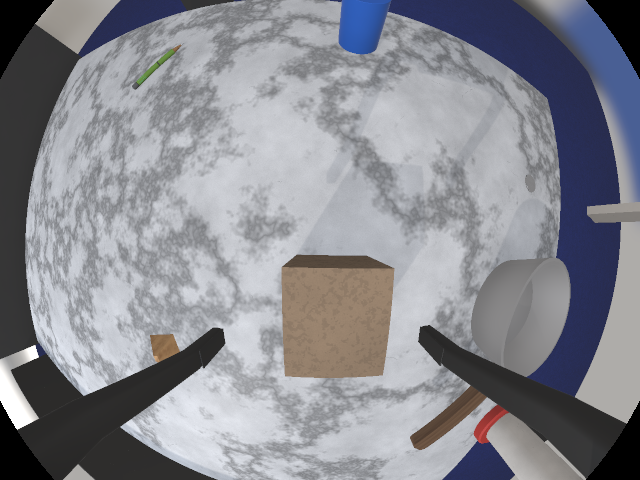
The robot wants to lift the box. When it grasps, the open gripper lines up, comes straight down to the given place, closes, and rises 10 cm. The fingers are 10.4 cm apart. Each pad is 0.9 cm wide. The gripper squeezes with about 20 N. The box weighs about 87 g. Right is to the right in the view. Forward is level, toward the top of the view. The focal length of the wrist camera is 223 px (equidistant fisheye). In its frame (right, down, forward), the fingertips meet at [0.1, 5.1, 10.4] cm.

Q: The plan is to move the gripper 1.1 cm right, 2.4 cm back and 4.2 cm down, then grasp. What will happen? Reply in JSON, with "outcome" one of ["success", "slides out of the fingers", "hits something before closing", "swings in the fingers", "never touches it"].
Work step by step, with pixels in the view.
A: Open fingertips: [264, 342] and [405, 338]
Their height above the table: 5.3 cm
Way in: clear.
The fingers overlap it by 2.4 cm from their tips.
Width at the pads: 6.2 cm
Once gripped, the pads press on it head-on.
Weight: about 87 g
Center of mass: [333, 308], 2.3 cm horizontally from the middle of where it's gripped
The pads can hold that.
Answer: {"outcome": "success"}
